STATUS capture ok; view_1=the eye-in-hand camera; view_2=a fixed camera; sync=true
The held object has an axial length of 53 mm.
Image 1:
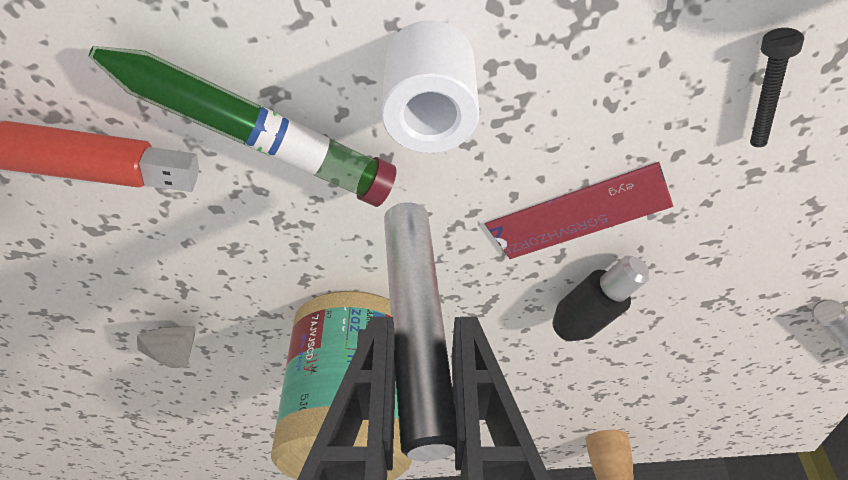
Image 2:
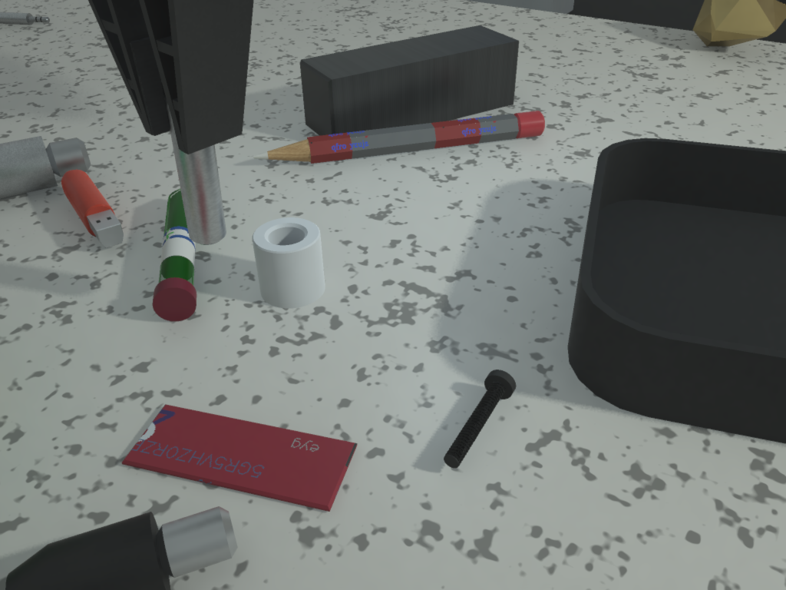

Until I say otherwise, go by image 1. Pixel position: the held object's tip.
(405, 214)
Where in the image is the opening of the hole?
(430, 117)
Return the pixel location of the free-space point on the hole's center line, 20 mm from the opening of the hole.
(431, 186)
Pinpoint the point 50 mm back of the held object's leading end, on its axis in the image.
(428, 432)
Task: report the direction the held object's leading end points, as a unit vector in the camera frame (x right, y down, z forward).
[-0.10, -0.77, 0.63]
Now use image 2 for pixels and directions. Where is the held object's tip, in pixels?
(208, 236)
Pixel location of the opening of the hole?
(286, 233)
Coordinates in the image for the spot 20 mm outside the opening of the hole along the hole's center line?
(278, 171)
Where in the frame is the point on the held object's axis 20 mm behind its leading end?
(198, 172)
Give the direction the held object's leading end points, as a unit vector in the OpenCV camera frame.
[-0.04, 0.76, 0.65]
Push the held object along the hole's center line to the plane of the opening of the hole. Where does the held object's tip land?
(212, 256)
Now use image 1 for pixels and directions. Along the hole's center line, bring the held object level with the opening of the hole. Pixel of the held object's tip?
(406, 193)
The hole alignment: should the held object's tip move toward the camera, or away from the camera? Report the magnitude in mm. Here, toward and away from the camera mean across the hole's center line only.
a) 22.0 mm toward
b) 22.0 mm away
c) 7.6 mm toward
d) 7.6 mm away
a
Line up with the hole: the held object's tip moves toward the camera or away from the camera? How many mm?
Toward, 22.0 mm
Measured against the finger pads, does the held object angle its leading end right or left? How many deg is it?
Left, 6°
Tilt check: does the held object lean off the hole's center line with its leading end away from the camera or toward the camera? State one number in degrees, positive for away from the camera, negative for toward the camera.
-1
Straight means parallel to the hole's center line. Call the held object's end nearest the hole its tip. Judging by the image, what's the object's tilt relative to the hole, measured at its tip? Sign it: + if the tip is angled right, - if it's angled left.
-6°
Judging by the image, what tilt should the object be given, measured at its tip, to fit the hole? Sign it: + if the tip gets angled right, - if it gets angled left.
6°
